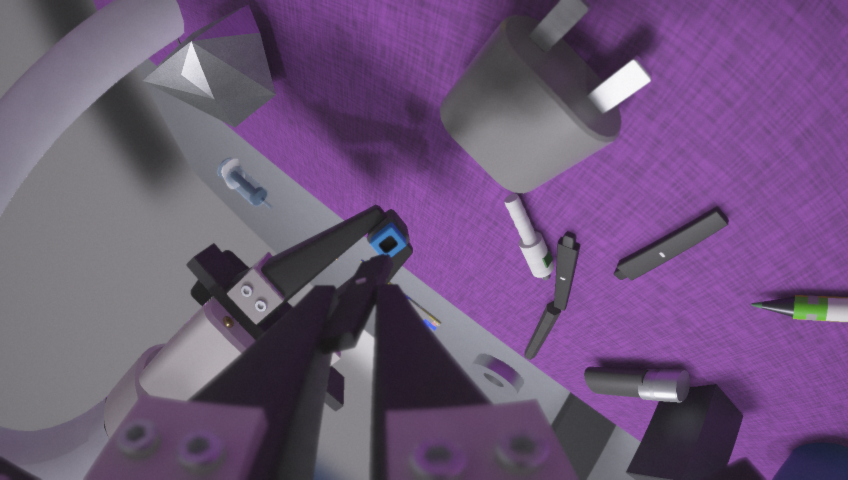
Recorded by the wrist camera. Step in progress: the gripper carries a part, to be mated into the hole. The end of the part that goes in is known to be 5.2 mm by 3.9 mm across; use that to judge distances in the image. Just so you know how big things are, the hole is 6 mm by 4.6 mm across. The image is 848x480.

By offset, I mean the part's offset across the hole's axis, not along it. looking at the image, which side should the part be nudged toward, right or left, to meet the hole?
right

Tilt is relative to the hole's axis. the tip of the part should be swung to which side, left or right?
left

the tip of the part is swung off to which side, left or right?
right

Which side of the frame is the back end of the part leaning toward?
Left

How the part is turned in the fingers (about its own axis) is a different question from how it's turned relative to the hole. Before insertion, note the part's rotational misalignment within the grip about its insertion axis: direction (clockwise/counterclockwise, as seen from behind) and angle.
Counterclockwise, 18°

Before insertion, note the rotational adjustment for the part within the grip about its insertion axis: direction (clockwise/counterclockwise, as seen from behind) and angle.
Clockwise, 18°

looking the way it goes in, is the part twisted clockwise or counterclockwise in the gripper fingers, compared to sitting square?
counterclockwise

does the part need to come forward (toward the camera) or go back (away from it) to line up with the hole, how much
forward, 1.1 mm

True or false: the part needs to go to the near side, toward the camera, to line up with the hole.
True

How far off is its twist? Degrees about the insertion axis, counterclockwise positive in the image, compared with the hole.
-20

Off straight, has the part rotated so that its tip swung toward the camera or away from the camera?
Away from the camera
